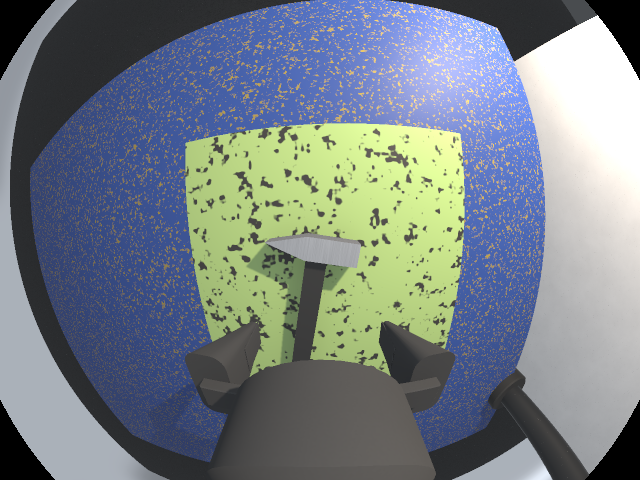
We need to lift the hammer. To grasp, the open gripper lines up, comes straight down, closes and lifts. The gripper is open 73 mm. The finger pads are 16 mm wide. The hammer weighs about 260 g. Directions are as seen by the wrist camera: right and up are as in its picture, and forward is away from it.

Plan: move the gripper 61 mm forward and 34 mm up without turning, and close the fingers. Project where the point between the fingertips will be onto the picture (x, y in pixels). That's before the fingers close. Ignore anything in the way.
[320, 266]

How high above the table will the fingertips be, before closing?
26 mm

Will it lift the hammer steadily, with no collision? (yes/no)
no
